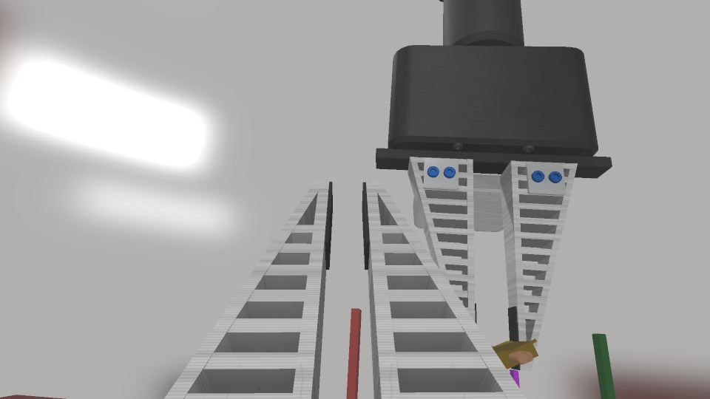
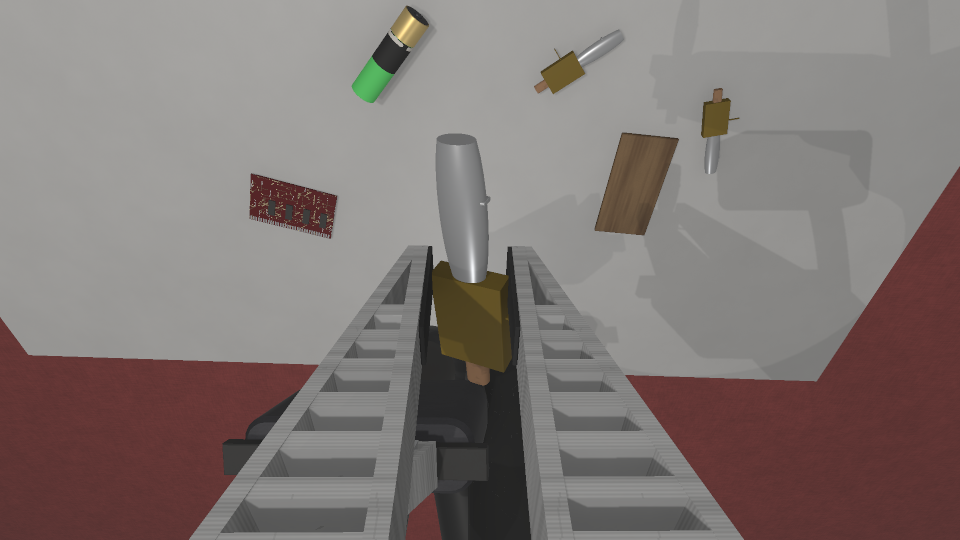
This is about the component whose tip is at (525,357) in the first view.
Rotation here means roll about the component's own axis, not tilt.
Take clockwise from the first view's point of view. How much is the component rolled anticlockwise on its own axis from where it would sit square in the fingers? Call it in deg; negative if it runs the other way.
25

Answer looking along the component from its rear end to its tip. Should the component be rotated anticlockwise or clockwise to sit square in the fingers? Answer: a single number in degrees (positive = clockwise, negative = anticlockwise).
-25

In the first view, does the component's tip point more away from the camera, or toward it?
Toward

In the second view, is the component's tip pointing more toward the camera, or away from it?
Away
